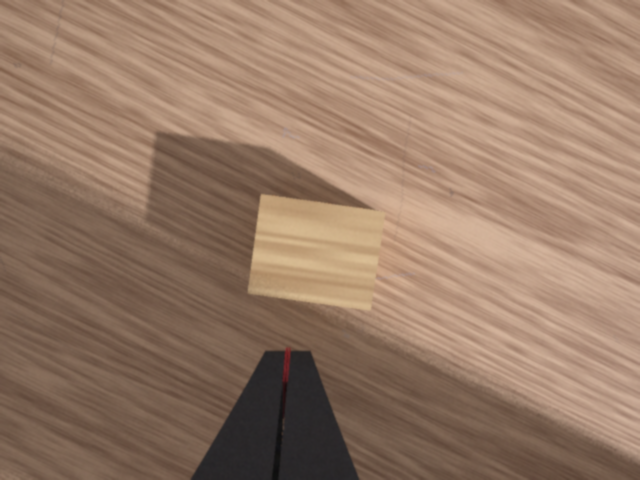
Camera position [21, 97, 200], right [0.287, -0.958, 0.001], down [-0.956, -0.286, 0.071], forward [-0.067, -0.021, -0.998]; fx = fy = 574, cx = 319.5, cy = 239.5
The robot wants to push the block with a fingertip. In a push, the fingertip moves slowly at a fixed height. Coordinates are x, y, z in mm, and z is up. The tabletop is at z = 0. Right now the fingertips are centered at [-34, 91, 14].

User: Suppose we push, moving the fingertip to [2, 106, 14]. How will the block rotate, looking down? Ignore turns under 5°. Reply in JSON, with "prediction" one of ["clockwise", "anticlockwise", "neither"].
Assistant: {"prediction": "clockwise"}

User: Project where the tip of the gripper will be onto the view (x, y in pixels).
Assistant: [277, 246]

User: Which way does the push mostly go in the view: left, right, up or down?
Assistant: up

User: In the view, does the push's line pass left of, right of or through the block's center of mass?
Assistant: Left of it

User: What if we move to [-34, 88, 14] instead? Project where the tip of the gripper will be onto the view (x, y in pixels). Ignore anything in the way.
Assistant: [297, 367]

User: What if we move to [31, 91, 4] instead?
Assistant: [344, 176]
